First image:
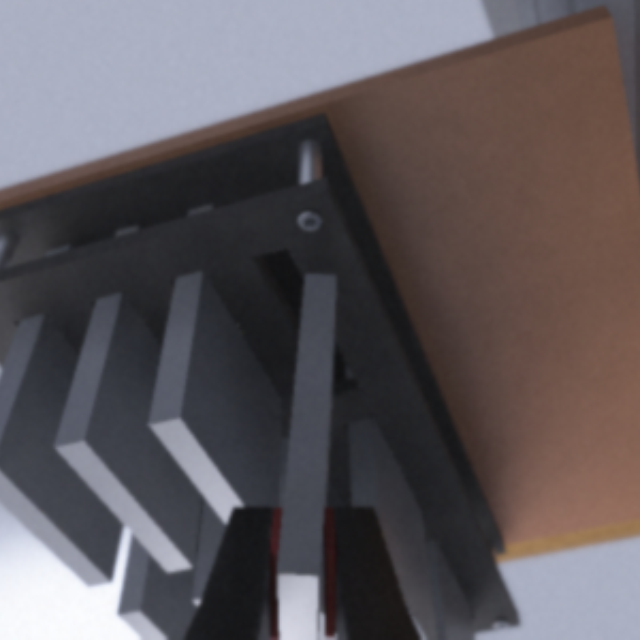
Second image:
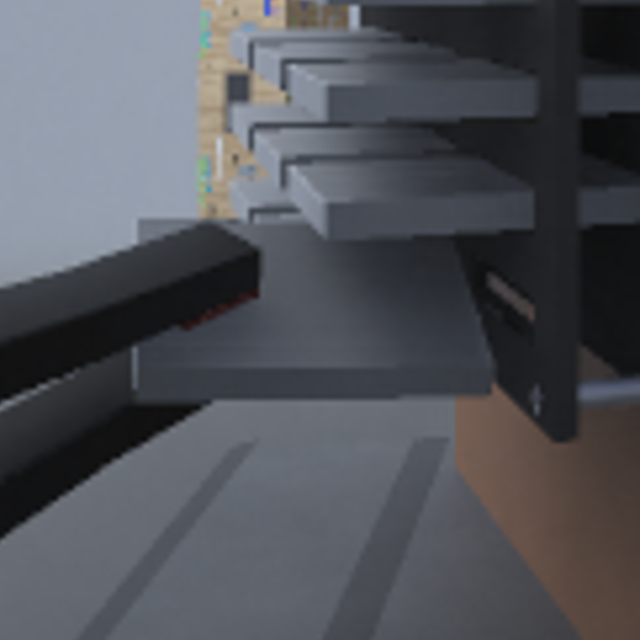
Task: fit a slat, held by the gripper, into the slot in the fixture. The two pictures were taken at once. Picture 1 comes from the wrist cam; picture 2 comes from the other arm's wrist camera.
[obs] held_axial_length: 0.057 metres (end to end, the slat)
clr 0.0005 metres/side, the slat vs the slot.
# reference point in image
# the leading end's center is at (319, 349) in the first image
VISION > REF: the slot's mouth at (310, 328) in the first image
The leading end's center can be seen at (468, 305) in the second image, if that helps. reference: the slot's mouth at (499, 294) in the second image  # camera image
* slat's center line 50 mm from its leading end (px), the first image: (301, 596)
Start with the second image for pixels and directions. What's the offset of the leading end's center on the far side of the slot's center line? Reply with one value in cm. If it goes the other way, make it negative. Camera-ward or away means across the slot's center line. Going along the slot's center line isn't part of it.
0.1
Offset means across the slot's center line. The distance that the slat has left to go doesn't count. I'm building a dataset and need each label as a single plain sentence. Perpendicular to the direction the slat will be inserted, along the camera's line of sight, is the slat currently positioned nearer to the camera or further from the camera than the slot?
It is positioned further from the camera.
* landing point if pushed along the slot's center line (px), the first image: (319, 329)
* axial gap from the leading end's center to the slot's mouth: 0.5 cm
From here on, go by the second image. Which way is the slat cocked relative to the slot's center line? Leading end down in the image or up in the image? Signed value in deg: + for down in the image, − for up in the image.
4
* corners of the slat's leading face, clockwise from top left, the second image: (449, 224), (496, 365), (490, 397), (445, 252)
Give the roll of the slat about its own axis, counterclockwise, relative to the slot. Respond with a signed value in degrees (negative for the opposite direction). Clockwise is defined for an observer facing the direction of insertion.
-20
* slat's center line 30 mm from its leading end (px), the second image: (298, 304)
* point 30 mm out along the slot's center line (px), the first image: (310, 451)
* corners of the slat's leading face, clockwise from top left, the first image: (305, 272), (336, 274), (330, 414), (304, 412)
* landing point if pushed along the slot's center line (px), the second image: (498, 303)
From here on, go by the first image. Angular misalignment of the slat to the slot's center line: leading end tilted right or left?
right
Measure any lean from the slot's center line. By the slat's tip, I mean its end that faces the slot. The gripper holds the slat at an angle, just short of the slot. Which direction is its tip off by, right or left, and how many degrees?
Right, 4 degrees
